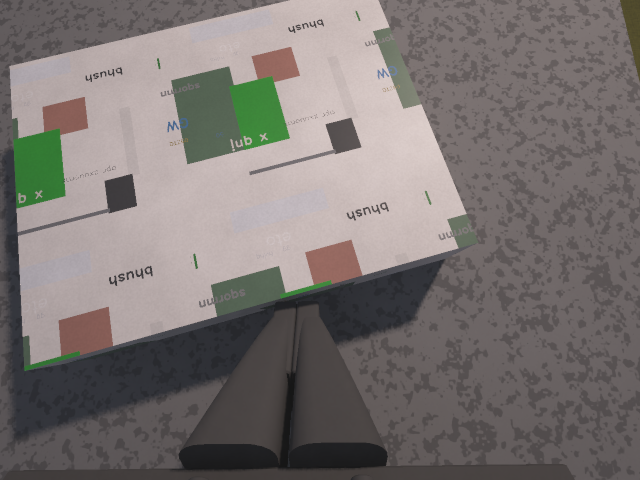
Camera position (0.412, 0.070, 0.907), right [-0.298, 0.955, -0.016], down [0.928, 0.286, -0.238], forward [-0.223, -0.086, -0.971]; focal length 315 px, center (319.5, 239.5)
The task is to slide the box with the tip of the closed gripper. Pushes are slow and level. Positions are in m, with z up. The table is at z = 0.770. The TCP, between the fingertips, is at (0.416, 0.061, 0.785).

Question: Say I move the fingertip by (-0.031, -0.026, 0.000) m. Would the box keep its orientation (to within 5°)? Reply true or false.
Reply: true

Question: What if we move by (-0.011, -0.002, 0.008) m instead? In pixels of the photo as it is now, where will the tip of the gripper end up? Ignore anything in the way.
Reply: (302, 288)
